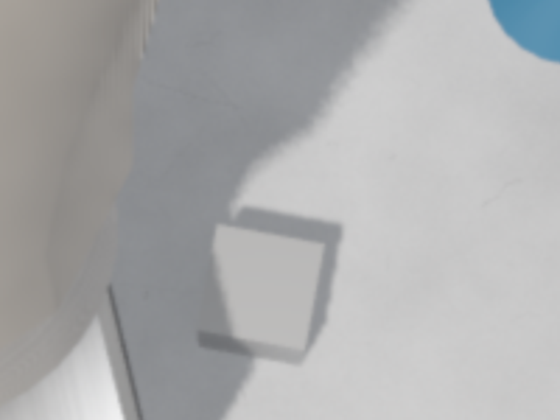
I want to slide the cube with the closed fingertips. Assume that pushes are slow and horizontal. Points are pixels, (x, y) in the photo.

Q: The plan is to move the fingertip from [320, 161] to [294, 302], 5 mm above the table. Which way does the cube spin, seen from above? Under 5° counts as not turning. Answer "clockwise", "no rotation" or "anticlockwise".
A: clockwise
